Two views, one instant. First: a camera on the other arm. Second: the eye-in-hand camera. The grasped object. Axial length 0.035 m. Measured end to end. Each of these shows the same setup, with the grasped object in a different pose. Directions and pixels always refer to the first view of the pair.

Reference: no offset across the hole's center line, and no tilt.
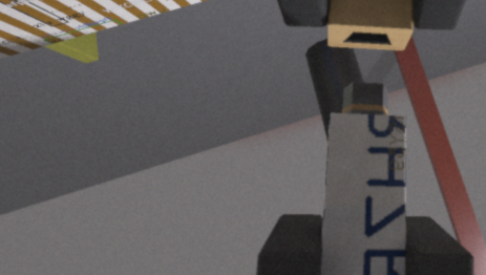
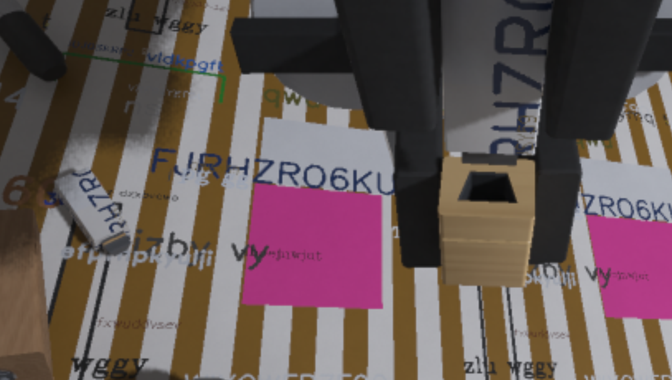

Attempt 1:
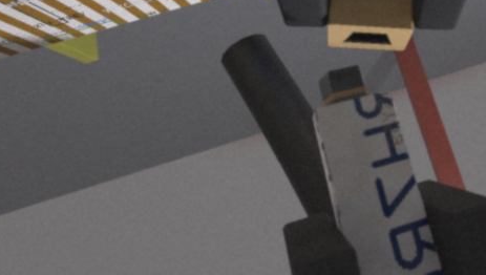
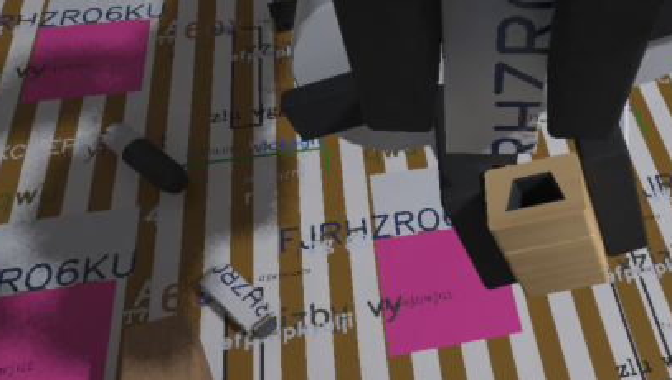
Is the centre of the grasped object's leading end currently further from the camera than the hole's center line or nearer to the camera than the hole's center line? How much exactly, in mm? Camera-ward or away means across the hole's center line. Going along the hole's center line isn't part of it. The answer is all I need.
3.1 mm nearer
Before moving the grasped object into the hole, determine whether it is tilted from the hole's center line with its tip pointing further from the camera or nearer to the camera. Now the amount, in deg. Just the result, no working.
3° nearer
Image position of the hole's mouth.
[368, 38]
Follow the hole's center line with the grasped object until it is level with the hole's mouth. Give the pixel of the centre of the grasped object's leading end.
[343, 30]
